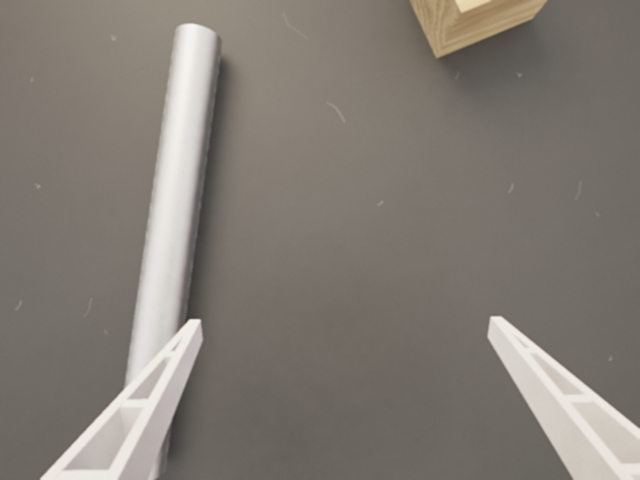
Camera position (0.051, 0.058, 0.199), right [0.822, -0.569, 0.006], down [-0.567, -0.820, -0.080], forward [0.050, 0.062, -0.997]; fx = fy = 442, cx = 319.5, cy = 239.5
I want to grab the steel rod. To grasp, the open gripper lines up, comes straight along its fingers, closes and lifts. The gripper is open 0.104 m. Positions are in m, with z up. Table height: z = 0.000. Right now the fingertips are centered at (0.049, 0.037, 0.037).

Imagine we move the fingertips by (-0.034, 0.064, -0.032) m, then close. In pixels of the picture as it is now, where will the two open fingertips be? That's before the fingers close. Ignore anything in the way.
(74, 245) and (312, 243)

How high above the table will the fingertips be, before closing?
0.006 m

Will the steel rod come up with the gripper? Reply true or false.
true
